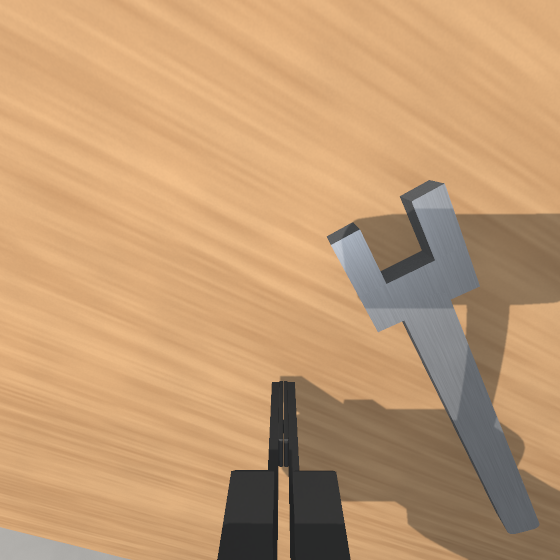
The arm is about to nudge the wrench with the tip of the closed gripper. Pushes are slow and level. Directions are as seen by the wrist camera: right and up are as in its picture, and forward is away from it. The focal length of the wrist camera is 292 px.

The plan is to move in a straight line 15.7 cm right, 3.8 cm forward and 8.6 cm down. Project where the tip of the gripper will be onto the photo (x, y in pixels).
[548, 513]

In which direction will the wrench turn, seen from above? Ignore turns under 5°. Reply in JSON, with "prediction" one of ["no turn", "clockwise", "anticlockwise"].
{"prediction": "anticlockwise"}
